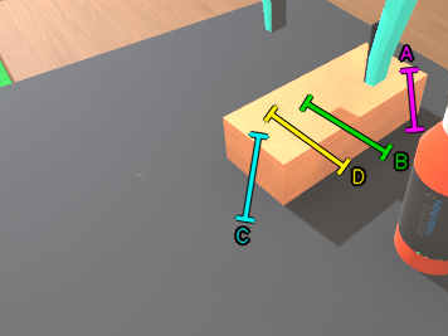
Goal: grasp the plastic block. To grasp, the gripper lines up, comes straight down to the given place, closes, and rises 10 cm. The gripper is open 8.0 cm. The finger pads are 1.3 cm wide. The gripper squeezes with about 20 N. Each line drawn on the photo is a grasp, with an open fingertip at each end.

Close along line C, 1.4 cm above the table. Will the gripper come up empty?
Yes
